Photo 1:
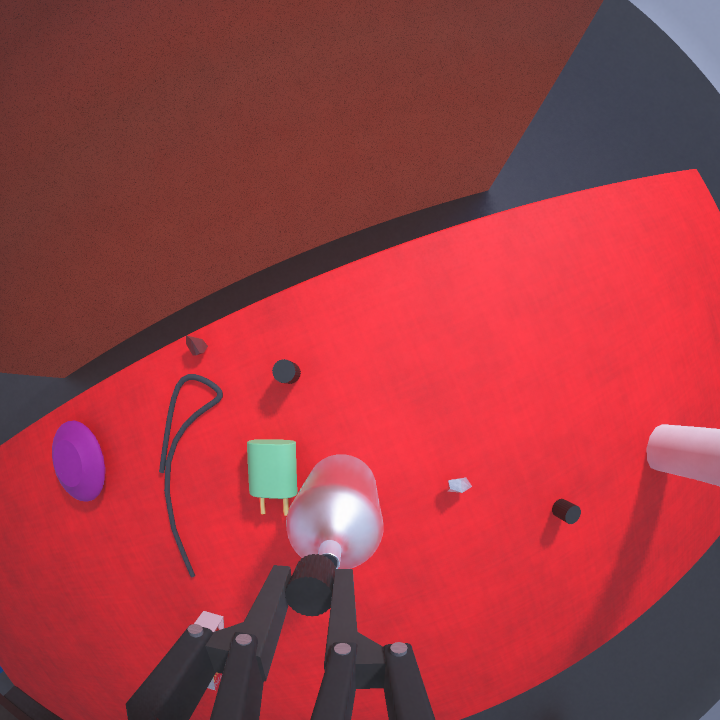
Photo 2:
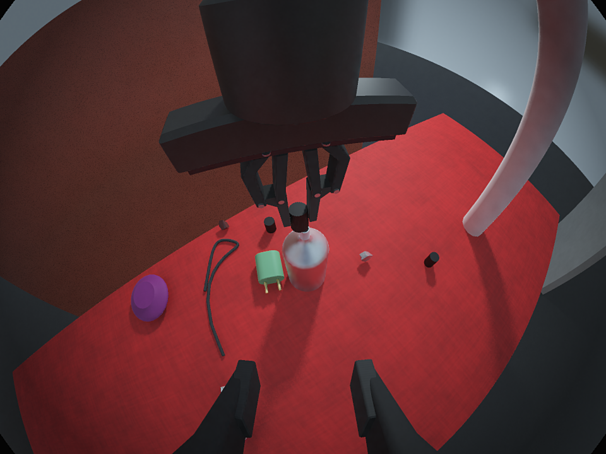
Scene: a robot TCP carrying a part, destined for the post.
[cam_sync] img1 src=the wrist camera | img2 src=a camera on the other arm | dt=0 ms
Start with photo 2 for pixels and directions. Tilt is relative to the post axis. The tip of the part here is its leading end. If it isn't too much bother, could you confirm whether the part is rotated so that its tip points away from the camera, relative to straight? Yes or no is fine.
No

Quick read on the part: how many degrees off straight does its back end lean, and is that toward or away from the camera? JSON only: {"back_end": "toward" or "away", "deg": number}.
{"back_end": "away", "deg": 6}

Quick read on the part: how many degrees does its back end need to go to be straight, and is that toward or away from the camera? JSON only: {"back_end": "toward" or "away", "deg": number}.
{"back_end": "toward", "deg": 6}

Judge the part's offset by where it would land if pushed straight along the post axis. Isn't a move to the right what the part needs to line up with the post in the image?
Yes

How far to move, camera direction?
1.0 mm away from the camera.
